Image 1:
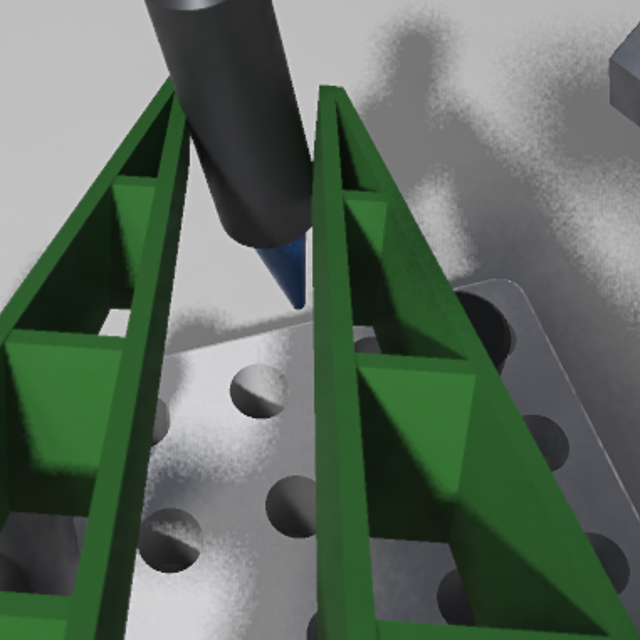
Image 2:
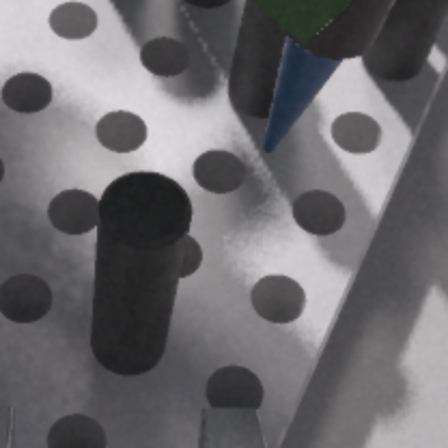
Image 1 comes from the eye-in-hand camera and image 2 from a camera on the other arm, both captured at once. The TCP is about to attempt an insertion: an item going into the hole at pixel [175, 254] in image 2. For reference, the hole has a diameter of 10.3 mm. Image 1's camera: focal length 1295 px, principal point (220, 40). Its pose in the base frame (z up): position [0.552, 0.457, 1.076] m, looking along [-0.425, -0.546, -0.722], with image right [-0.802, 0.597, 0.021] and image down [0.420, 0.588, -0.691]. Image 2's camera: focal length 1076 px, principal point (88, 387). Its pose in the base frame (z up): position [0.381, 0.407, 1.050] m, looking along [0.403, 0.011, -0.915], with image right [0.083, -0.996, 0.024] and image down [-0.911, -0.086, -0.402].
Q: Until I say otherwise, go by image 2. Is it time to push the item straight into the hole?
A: No. Tilt the item's top 7 degrees left and 11 degrees closer to the camera, pivoting on its tip. Move the item 11 mm left and 3 mm farther from the camera. Then slide it straight in.
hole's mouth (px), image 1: (297, 506)
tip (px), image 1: (298, 304)
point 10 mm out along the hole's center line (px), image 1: (301, 478)
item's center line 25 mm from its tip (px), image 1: (267, 197)
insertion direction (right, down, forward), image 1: [-0.02, 0.69, 0.72]
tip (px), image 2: (268, 148)
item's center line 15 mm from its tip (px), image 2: (304, 71)
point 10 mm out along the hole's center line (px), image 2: (180, 225)
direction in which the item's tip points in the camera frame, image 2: [-0.19, 0.53, 0.83]
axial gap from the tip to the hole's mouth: 41 mm
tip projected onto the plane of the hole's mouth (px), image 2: (229, 283)
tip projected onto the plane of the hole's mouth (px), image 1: (282, 439)
